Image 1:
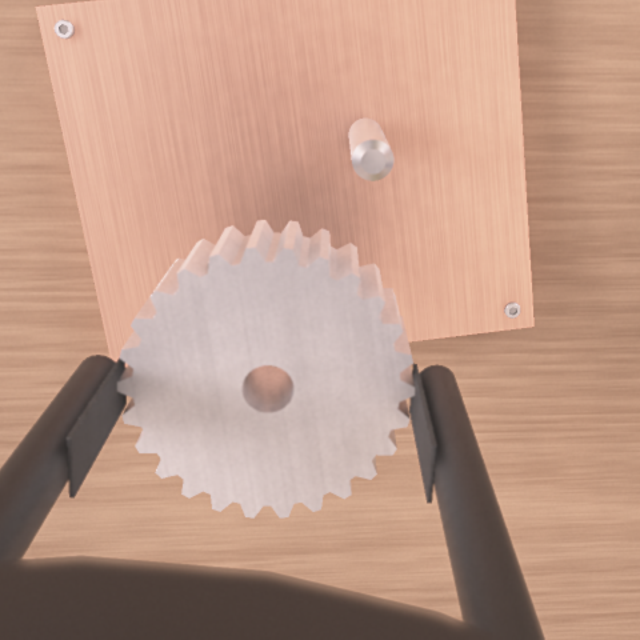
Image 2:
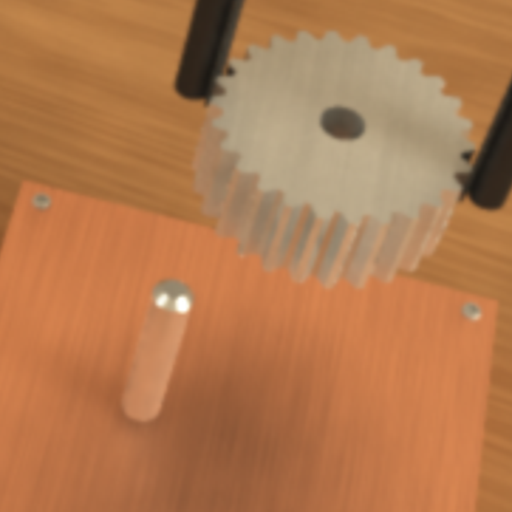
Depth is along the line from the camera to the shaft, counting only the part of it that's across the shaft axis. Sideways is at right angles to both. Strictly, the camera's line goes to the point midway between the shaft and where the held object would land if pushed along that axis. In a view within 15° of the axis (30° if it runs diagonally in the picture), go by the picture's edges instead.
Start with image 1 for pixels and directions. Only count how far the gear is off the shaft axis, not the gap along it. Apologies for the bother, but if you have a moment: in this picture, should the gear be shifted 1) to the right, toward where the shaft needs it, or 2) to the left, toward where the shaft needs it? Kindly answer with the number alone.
1
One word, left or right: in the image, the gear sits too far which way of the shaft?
left
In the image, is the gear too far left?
Yes
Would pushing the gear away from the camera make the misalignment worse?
Yes
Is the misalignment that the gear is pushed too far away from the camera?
Yes
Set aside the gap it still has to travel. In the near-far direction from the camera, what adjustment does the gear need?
Move it nearer the camera.
